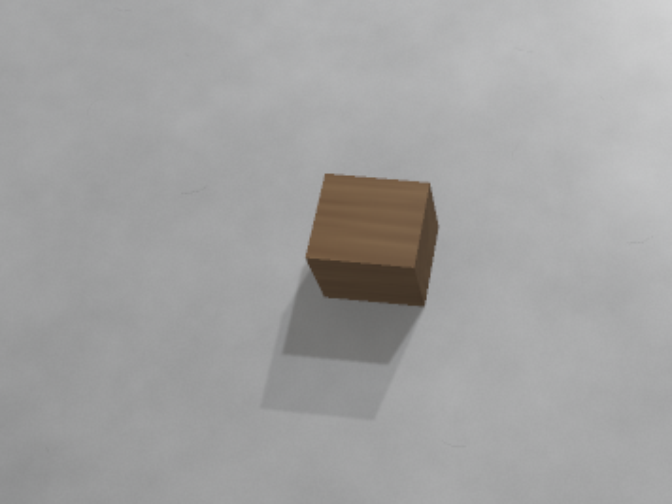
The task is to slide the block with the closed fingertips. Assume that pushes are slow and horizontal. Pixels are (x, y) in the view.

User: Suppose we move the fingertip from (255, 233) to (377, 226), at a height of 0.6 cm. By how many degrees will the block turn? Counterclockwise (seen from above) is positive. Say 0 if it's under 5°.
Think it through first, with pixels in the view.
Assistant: In the view, it goes mostly right.
The center of mass is at (375, 241). Projected to the push's height, it's at (379, 253).
The push's line passes above the center of mass.
Pushing right, above the center of mass, turns it clockwise.
Answer: -23
